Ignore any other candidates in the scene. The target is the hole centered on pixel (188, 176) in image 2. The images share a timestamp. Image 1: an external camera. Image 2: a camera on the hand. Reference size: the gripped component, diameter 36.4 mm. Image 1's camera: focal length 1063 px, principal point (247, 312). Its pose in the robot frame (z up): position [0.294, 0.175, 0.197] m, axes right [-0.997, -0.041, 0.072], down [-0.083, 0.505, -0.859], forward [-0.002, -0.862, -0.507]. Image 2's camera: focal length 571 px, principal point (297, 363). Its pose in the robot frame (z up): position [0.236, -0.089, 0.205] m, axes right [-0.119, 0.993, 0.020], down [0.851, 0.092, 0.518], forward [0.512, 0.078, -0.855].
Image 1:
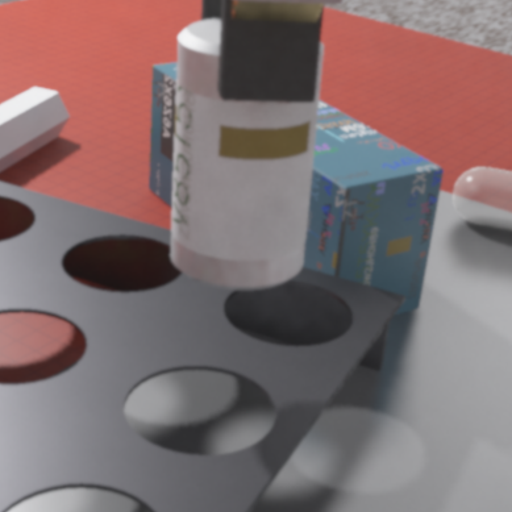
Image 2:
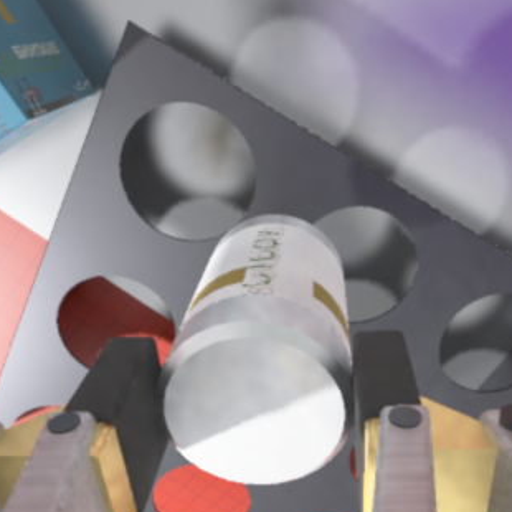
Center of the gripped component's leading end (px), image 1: (236, 264)
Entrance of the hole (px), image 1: (288, 311)
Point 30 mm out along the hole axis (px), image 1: (297, 225)
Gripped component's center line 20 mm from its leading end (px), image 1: (241, 196)
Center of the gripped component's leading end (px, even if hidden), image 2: (276, 277)
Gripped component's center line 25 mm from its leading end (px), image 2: (269, 319)
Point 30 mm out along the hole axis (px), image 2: (171, 204)
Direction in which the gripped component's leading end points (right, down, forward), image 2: [0.03, -0.52, 0.85]
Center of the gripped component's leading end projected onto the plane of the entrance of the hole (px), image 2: (277, 240)
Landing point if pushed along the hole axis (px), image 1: (229, 356)
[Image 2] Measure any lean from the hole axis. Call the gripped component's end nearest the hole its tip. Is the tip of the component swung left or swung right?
It's swung right.
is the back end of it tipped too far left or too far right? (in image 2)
left
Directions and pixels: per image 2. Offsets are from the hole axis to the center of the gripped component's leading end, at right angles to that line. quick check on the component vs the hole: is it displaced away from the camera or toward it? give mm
away from the camera, 11.4 mm
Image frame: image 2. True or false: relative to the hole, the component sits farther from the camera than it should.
True
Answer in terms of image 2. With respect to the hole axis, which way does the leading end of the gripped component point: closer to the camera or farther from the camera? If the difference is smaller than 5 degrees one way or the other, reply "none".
none
